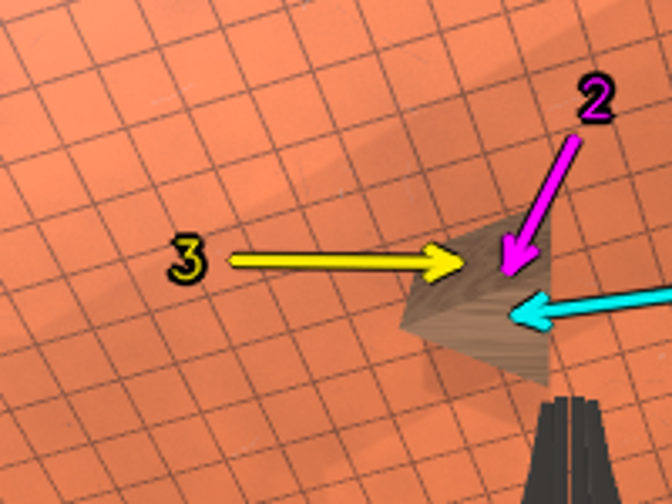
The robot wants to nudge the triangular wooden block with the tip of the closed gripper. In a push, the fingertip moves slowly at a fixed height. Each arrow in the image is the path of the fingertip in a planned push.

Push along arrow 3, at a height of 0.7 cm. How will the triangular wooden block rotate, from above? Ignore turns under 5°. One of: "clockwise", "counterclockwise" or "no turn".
no turn
